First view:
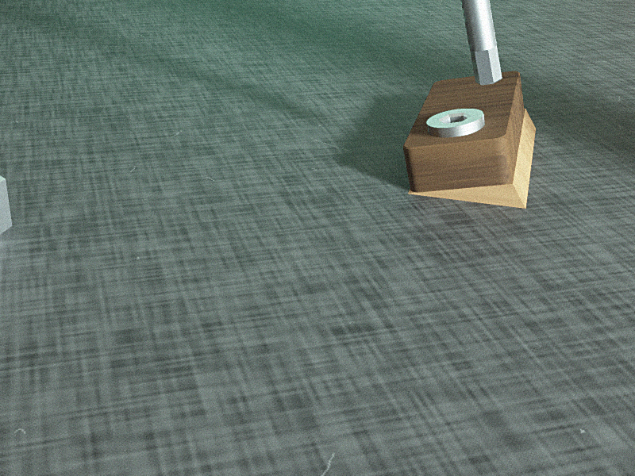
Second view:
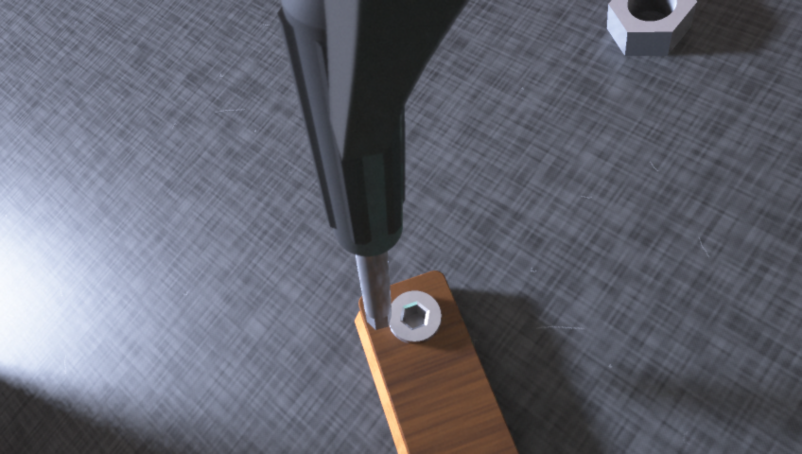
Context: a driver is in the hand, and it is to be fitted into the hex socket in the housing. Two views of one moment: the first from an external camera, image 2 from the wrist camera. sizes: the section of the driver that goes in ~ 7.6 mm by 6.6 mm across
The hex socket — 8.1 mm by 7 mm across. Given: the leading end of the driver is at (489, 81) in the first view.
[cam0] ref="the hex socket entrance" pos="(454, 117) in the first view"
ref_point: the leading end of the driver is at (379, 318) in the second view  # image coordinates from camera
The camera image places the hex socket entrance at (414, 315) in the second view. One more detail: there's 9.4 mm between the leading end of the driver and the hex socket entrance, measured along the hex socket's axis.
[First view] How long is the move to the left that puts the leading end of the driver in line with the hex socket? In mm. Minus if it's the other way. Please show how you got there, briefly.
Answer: Tip at (489, 81), hex socket at (454, 117)
Gap along the axis ≈ 9.4 mm
Pushed straight in, it lands at (493, 112)
Its miss has a component of 38.5 px to the right
Scale that way ≈ 3.51 px/mm
Offset = 38.5 / 3.51 = 11.0 mm
Final answer: 11.0
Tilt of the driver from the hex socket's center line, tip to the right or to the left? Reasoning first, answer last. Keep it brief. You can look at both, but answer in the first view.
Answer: Tip at (489, 81)
20 mm back along its center line: (477, 12)
If it were straight, that would be at (479, 11)
The difference has a component of 2.8 px to the left
At about 3.7 px/mm, that's 2.8 / 3.7 = 0.8 mm
Its tail end leans asin(0.8 / 20) = 2° that way, so its tip points to the right
Final answer: right
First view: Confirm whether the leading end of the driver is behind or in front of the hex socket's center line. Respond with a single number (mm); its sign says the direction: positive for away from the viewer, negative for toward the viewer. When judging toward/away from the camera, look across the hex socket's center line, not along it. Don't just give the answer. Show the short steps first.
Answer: The first view: tip at (489, 81), hex socket at (454, 117)
The second view: tip at (379, 318), hex socket at (414, 315)
Let g be the gap along the axis, d the offset away from the first view's camera, and s the offset to the right in the first view
s ≈ 11.0 mm
In the first view it looks 8.6 mm out along the axis: 0.95 g + 0.3 d - 0.01 s = 8.6
In the second view it looks -0.2 mm out along the axis: 0.33 g - 0.86 d - 0.38 s = -0.2
Solving: g = 9.5 mm, d = -1.0 mm
Final answer: -1.0
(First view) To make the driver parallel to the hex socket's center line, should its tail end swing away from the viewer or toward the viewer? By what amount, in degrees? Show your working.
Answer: Tip at (489, 81)
20 mm back along its center line: (477, 12)
If it were straight, that would be at (479, 11)
The difference has a component of 0.1 px away from the viewer
At about 0.73 px/mm, that's 0.1 / 0.73 = 0.1 mm
Its tail end leans asin(0.1 / 20) = 0° that way
Final answer: 0°
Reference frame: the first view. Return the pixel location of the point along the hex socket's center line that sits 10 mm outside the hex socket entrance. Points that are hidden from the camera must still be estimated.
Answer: (450, 84)
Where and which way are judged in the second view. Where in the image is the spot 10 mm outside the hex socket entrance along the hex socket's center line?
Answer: (413, 304)
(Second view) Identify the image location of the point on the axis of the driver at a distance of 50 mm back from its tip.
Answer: (370, 242)
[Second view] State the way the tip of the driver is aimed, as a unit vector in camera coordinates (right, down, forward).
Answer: [0.01, 0.48, 0.88]
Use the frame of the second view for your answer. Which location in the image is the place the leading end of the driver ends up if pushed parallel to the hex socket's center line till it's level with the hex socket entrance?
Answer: (381, 328)
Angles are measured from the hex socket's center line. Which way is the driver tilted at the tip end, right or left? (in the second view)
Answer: Left
